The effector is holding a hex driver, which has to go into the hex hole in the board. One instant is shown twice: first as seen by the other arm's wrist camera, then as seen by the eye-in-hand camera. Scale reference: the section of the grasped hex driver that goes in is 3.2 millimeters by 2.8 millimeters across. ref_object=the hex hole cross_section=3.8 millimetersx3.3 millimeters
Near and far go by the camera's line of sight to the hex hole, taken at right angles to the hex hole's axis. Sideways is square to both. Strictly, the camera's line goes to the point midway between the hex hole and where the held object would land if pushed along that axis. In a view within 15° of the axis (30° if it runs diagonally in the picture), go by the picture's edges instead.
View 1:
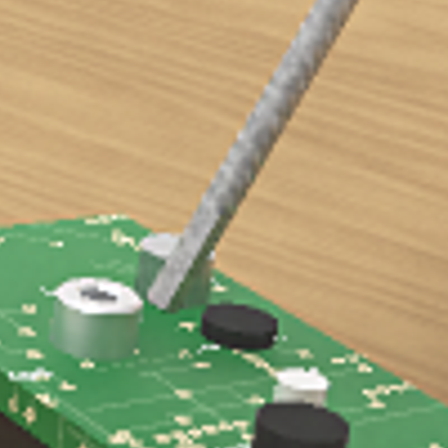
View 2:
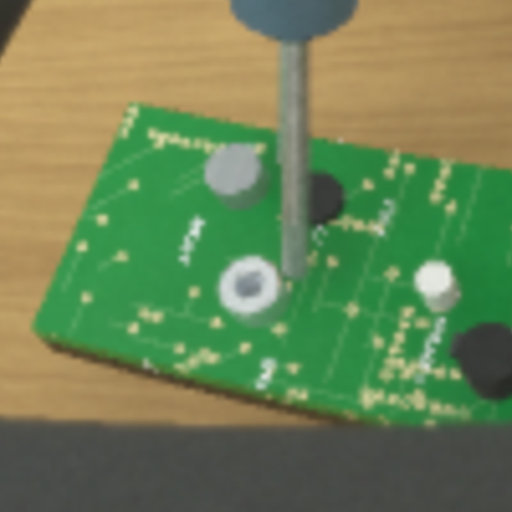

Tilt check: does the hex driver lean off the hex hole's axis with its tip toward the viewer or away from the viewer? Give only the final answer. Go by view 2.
Toward
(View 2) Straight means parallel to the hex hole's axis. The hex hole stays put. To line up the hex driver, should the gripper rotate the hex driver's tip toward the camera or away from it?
Rotate the tip 8° away from the camera.
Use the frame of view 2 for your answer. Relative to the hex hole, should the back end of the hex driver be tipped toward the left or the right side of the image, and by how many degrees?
Toward the left side, 21 degrees
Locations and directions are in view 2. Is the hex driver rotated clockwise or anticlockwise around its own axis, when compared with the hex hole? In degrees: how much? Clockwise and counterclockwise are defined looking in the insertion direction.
Unclear from this view: probably between 37° clockwise and 15° anticlockwise. I'd look again from closer, or from another side.
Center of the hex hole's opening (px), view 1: (100, 293)
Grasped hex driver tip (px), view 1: (160, 306)
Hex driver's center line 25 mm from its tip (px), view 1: (303, 58)
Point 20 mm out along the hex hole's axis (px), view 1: (131, 76)
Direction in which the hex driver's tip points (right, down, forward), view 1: [-0.50, 0.84, 0.22]
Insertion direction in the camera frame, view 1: [-0.17, 0.90, 0.39]
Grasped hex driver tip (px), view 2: (295, 271)
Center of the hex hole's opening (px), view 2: (248, 283)
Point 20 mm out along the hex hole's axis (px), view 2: (198, 212)
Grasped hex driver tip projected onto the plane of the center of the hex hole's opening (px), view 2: (296, 273)
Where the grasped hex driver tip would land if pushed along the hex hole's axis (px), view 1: (159, 312)
